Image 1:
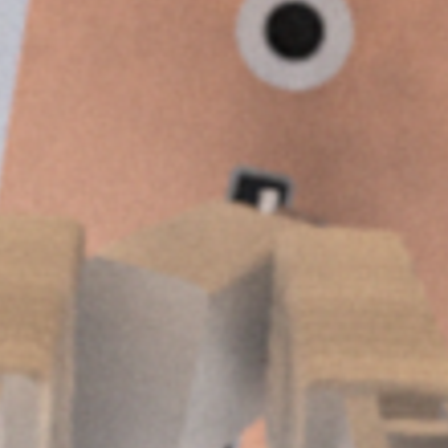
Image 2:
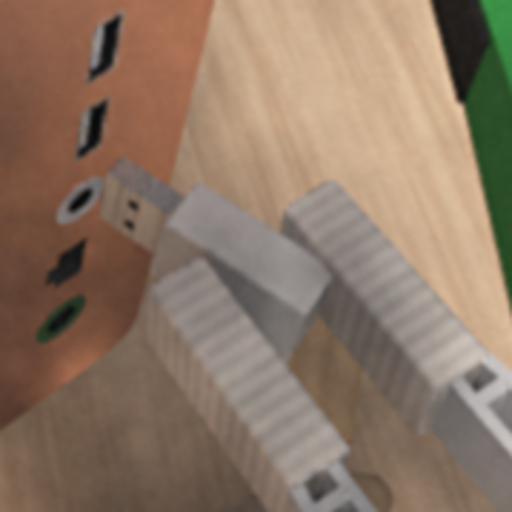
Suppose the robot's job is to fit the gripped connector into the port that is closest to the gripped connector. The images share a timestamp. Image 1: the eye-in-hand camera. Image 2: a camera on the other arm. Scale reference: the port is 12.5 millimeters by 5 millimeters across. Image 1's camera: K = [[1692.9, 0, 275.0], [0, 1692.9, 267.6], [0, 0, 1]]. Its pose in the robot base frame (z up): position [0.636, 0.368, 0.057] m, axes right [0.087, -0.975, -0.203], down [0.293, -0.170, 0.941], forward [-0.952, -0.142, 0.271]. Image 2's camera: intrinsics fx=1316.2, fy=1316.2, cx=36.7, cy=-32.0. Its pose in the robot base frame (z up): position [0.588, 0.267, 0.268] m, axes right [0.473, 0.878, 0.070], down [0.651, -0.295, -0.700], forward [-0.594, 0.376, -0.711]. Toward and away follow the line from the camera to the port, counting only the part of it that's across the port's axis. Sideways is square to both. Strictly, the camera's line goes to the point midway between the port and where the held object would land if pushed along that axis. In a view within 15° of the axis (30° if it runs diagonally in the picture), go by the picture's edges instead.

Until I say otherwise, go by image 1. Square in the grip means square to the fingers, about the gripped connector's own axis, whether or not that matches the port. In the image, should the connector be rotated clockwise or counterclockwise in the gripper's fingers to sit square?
counterclockwise

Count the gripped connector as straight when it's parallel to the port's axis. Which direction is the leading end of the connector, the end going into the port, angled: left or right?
right
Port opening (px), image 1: (250, 239)
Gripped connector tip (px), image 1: (291, 275)
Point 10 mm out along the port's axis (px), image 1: (238, 266)
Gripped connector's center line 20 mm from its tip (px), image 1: (210, 323)
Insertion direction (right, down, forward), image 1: [0.10, -0.26, 0.96]
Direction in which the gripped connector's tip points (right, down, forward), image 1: [0.32, -0.19, 0.93]
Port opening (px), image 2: (91, 129)
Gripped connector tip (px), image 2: (109, 186)
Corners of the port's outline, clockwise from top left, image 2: (83, 112), (107, 97), (99, 145), (76, 159)
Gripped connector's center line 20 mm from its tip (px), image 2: (217, 257)
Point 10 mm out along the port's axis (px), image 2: (132, 170)
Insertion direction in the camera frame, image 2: [-0.63, -0.58, 0.51]
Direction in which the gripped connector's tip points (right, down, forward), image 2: [-0.79, -0.48, 0.38]
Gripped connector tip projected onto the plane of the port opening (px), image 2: (69, 144)
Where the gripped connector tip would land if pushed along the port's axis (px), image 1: (300, 247)

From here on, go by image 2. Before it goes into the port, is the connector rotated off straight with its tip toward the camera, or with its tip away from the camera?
It's rotated with its tip toward the camera.
